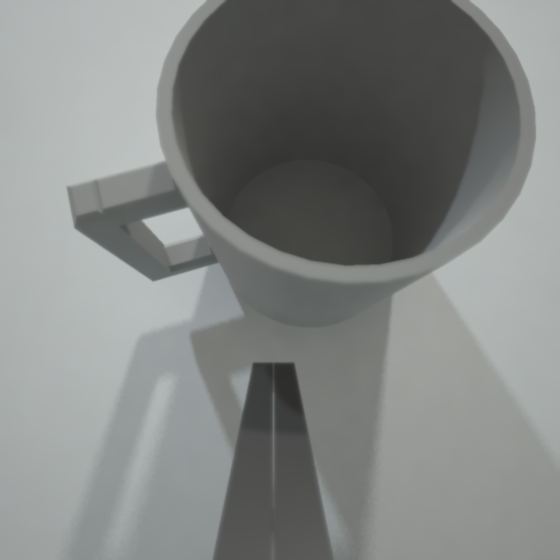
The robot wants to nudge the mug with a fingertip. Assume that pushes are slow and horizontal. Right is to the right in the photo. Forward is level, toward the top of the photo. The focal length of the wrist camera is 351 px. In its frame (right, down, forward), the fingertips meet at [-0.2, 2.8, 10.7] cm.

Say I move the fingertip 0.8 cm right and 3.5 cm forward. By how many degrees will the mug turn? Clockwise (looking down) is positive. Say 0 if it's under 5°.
0

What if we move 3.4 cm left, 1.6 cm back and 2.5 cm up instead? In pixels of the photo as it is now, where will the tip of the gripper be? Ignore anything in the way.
[122, 450]

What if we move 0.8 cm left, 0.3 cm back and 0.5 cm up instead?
[247, 381]

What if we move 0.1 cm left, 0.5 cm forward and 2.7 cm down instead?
[270, 357]

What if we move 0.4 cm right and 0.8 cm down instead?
[285, 370]
